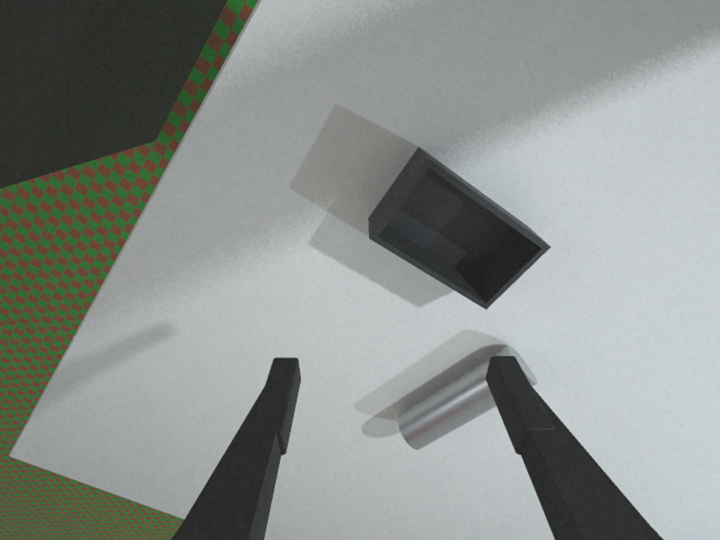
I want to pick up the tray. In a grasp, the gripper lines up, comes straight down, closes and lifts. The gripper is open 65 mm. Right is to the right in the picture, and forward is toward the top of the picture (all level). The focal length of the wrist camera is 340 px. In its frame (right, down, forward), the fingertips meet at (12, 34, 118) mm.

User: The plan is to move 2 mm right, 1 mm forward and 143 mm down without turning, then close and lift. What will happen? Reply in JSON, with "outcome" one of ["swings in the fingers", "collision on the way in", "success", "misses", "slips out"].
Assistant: {"outcome": "success"}

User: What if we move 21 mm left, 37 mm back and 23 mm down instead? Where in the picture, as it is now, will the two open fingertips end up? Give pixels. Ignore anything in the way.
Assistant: (270, 390) and (411, 389)

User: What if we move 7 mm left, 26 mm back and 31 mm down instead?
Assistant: (301, 359) and (441, 358)

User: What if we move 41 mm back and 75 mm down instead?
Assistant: (325, 325) and (434, 324)

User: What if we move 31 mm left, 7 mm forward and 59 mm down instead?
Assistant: (254, 269) and (387, 267)

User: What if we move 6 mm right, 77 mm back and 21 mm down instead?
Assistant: (331, 447) and (458, 447)

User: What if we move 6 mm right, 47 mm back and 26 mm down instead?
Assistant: (330, 398) and (465, 398)

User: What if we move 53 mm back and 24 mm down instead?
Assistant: (317, 412) and (451, 412)

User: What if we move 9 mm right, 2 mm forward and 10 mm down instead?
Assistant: (327, 344) and (503, 343)
